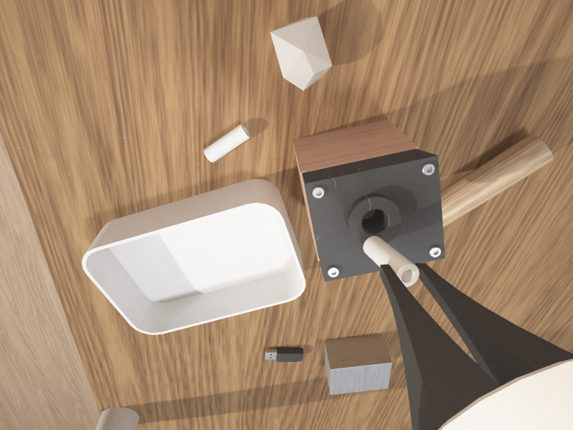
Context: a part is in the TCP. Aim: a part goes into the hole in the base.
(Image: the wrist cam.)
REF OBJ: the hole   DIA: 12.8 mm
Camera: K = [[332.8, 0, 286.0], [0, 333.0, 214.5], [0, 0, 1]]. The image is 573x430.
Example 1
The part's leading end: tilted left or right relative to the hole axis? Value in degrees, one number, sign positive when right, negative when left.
-11
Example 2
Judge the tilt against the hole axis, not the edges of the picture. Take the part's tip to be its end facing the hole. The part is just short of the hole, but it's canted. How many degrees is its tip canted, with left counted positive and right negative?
+11°
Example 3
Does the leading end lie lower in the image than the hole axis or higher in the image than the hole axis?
Lower
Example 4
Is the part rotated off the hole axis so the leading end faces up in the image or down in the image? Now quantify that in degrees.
0°
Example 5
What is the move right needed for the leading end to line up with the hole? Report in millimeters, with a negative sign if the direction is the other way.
1.0
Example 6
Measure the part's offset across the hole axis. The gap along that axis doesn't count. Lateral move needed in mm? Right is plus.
1.0 mm
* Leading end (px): [373, 245]
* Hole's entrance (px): [375, 222]
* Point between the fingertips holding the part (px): [401, 267]
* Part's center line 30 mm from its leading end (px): [406, 274]
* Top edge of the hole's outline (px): [376, 209]
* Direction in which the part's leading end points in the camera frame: [-0.21, -0.31, 0.93]
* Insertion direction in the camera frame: [-0.02, -0.31, 0.95]
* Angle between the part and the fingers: 11°
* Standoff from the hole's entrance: 2.3 mm
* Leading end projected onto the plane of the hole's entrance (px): [371, 244]
